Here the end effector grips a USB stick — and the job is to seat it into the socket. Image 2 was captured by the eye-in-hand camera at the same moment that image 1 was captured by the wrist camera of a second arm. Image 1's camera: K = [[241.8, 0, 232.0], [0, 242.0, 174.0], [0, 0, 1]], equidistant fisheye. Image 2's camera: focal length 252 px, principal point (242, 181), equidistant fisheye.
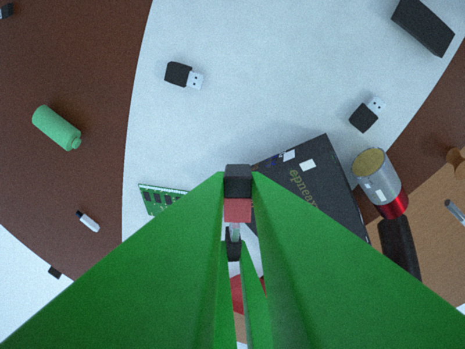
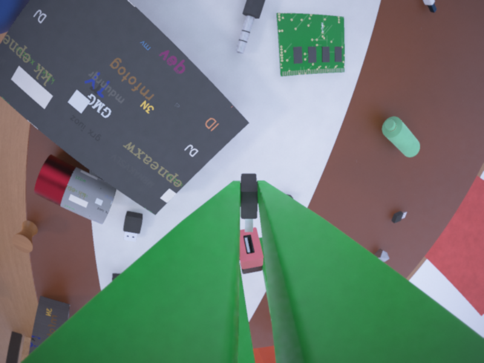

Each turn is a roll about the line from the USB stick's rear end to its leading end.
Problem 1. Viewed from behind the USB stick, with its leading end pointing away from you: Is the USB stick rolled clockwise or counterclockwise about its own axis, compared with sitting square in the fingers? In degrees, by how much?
0.0 degrees
